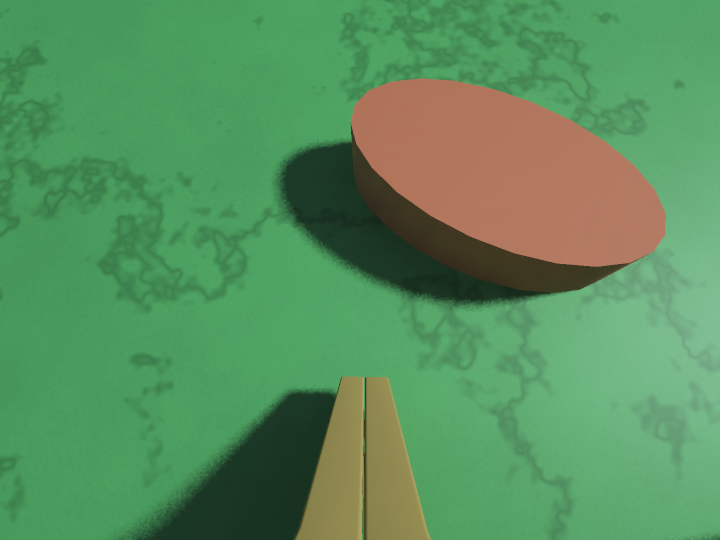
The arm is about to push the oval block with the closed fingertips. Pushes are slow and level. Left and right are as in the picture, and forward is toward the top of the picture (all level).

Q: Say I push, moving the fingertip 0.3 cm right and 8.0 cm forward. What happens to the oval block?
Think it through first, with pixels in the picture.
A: The push goes from (364, 398) to (374, 82).
In the picture, it goes mostly up.
The center of mass is at (489, 189). Projected to the push's height, it's at (486, 194).
The push's line passes left of the center of mass.
Pushing up, left of the center of mass, turns it clockwise.
Answer: It slides, and turns clockwise by about 30° (seen from above).

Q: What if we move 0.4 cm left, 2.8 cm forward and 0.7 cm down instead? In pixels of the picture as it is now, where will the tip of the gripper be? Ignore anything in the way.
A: (348, 280)
